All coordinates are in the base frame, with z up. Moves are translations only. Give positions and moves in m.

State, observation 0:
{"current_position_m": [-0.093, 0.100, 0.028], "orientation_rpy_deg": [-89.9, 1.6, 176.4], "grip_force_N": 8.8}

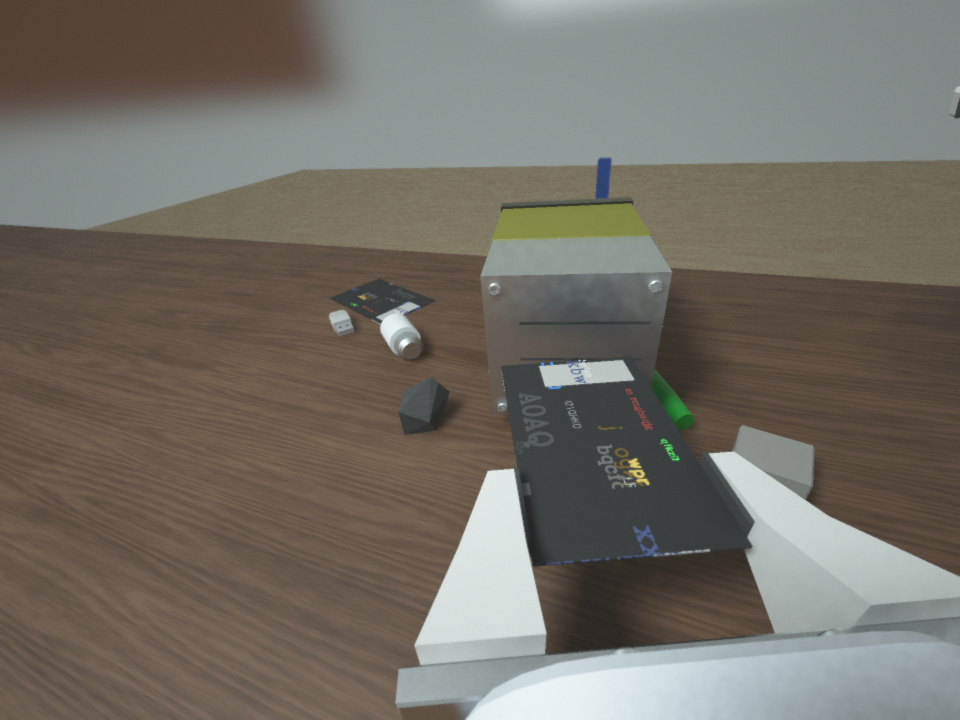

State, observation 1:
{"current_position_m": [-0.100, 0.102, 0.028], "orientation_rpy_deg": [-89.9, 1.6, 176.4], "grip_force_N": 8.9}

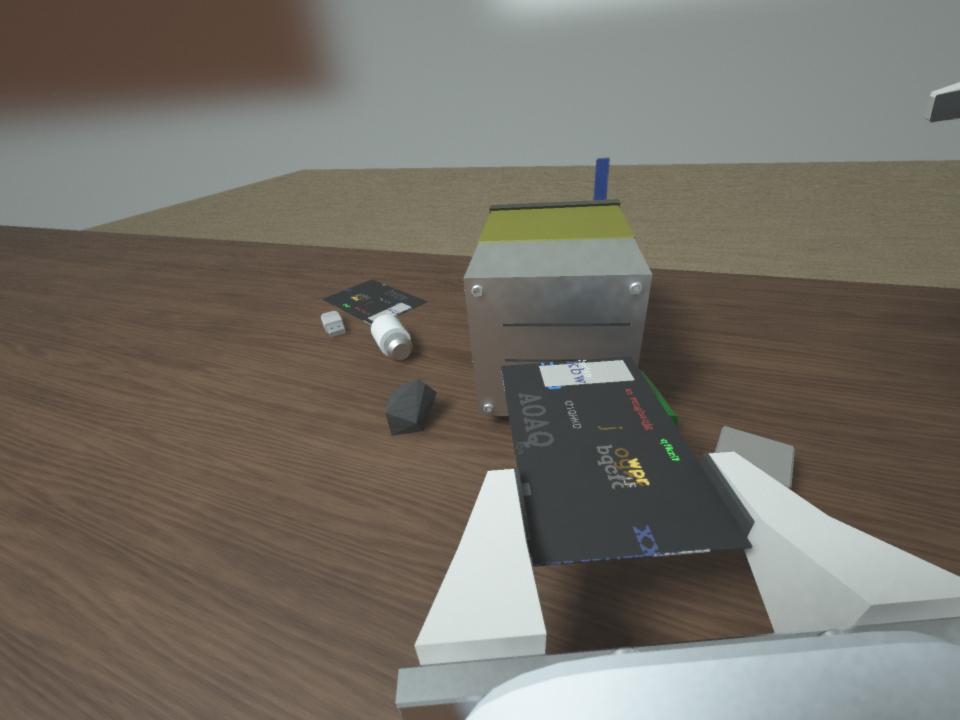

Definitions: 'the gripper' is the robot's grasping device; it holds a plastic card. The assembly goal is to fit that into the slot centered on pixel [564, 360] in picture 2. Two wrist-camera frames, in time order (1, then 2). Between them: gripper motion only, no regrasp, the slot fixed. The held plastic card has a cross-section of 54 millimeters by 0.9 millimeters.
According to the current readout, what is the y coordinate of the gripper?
0.102 m
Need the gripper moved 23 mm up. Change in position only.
[0.000, 0.000, 0.023]
